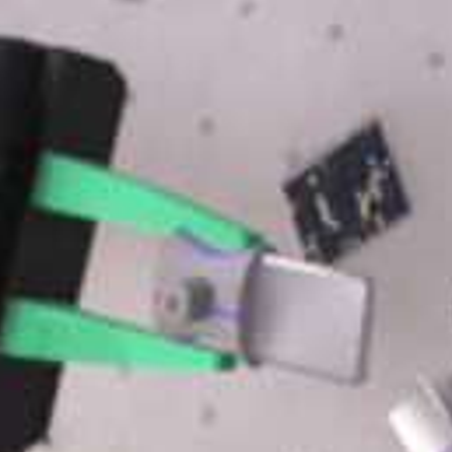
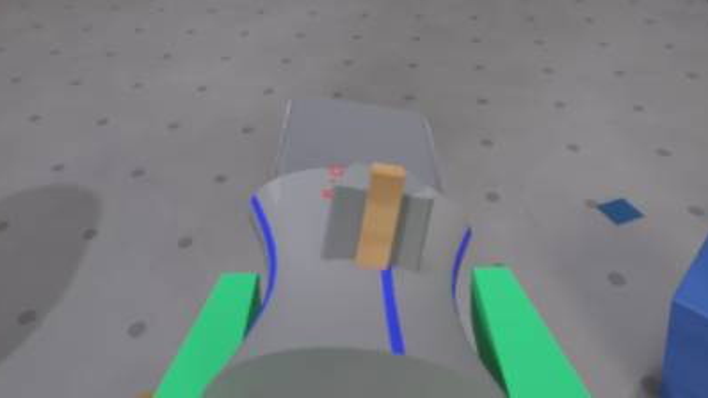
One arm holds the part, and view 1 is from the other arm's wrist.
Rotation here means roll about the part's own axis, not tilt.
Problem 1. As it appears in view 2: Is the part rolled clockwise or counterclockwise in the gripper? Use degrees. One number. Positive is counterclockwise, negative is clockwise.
-11
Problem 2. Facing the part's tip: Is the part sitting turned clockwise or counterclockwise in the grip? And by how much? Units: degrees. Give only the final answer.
11° counterclockwise
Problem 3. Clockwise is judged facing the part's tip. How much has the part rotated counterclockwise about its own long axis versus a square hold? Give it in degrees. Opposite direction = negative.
11
